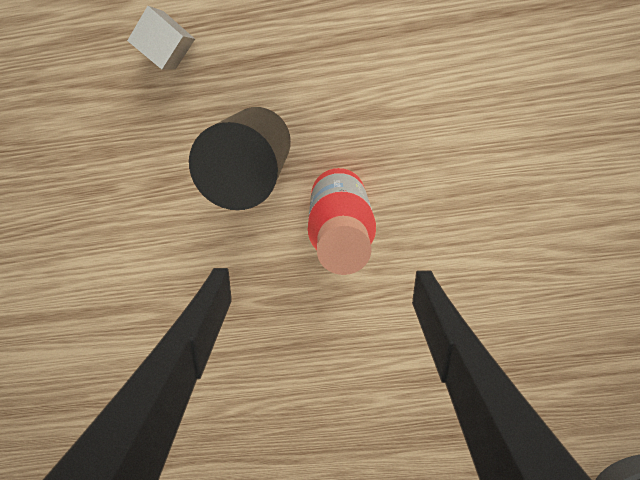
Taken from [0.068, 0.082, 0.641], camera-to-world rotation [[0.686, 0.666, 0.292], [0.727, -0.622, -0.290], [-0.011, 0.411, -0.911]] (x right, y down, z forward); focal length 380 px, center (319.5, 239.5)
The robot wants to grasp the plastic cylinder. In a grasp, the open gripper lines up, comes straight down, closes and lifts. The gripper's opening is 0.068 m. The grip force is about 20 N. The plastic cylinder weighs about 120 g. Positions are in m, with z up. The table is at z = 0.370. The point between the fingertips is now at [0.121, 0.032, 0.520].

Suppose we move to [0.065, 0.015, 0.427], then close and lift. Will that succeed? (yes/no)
yes

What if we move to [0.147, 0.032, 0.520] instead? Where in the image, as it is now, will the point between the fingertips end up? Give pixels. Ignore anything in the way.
[367, 327]

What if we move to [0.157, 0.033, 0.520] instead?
[385, 340]

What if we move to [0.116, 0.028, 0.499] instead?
[307, 258]

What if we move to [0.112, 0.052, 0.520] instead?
[345, 234]

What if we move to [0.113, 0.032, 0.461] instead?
[311, 214]

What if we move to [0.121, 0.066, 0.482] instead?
[379, 195]

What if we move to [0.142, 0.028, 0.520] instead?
[352, 324]
